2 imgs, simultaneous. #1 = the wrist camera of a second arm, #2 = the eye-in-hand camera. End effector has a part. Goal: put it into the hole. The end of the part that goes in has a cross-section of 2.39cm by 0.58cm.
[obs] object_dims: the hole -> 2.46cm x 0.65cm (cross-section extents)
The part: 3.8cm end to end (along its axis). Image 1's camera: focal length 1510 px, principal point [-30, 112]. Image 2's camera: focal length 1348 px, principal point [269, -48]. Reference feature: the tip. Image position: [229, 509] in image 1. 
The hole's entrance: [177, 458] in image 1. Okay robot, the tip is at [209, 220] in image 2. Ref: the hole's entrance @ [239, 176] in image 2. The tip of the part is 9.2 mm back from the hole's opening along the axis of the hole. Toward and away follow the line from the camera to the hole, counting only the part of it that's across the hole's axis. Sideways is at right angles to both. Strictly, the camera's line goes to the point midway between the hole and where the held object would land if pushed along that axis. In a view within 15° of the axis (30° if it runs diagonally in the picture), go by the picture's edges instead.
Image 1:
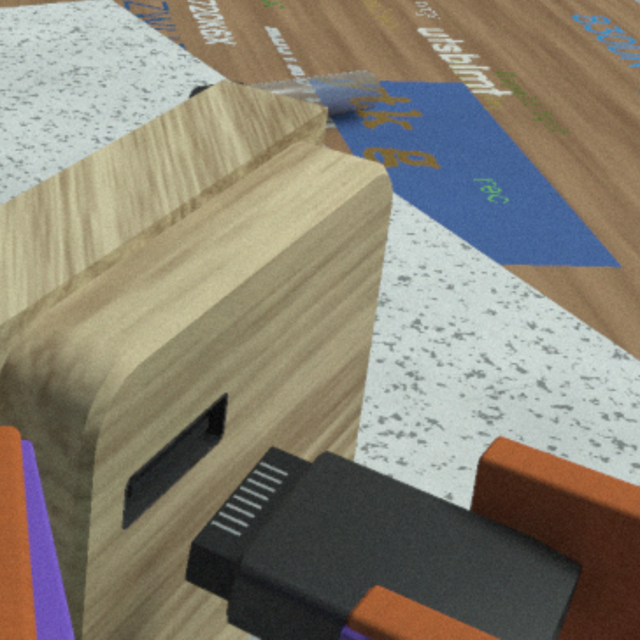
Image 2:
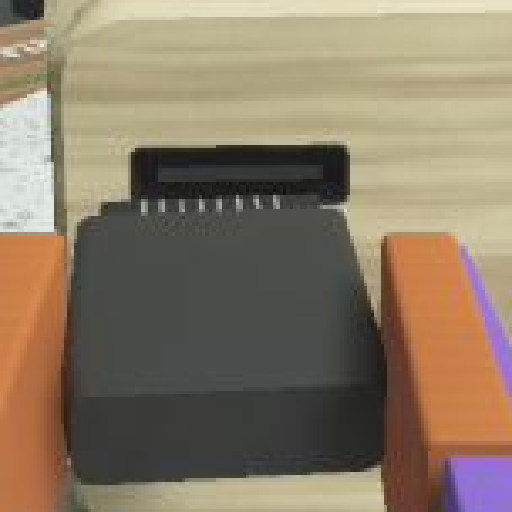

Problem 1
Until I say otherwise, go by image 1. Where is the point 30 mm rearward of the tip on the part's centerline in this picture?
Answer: [475, 621]

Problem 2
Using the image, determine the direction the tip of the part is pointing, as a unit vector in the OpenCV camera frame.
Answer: [-0.83, -0.29, 0.47]

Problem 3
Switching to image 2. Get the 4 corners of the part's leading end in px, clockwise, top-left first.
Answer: [100, 200], [317, 193], [316, 240], [101, 248]

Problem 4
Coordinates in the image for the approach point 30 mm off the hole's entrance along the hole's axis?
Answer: [238, 295]

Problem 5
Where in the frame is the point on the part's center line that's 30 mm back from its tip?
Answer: [224, 379]

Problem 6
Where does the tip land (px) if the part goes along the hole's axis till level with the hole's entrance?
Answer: [211, 188]

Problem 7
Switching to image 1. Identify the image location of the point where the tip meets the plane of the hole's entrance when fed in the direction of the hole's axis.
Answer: [163, 480]

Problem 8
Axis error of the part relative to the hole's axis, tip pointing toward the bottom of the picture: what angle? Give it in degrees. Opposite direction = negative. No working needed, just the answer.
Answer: -1

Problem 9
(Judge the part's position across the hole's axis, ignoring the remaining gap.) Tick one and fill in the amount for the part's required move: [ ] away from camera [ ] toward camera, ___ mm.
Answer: Away from camera, 1.7 mm

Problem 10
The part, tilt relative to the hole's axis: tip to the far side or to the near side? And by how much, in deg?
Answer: Near side, 6°

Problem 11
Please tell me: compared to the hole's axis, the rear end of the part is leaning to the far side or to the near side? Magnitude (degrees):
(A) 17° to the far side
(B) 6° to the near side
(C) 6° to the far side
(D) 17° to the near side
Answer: C
